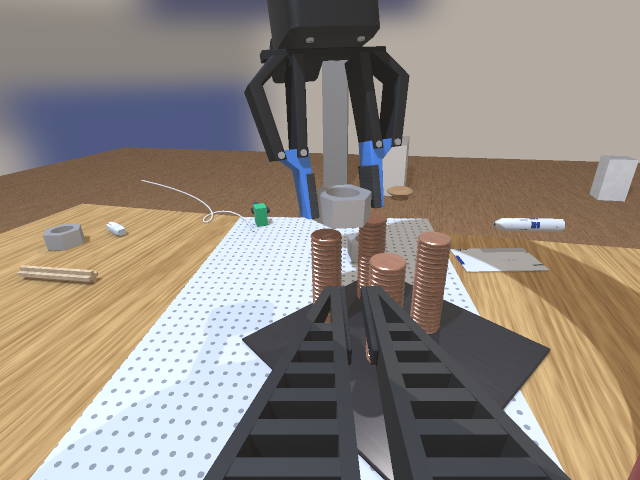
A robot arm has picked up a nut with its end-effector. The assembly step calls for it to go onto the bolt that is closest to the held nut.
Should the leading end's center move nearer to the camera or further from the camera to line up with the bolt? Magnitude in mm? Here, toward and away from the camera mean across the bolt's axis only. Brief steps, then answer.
Leading end at (341, 218), bolt at (326, 234)
Gap along the axis ≈ 10.9 mm
Pushed straight on, it lands at (341, 232)
Its miss has a component of 2.0 px further from the camera
Scale that way ≈ 0.52 px/mm
Offset = 2.0 / 0.52 = 3.8 mm
Answer: 3.8 mm nearer
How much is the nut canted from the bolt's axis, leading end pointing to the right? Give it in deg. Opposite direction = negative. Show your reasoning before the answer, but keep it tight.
Leading end at (341, 218)
20 mm back along its center line: (342, 192)
If it were straight, that would be at (341, 192)
The difference has a component of 1.1 px to the right
At about 1.38 px/mm, that's 1.1 / 1.38 = 0.8 mm
Its tail end leans asin(0.8 / 20) = 2° that way, so its leading end points to the left
Answer: -2
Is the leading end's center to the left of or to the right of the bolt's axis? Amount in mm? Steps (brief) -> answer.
Leading end at (341, 218), bolt at (326, 234)
Gap along the axis ≈ 10.9 mm
Pushed straight on, it lands at (341, 232)
Its miss has a component of 15.3 px to the right
Scale that way ≈ 1.33 px/mm
Offset = 15.3 / 1.33 = 11.5 mm
Answer: 11.5 mm right
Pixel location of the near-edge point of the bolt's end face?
(325, 240)
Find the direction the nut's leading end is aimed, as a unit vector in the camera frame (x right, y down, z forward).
[-0.02, 0.91, 0.41]
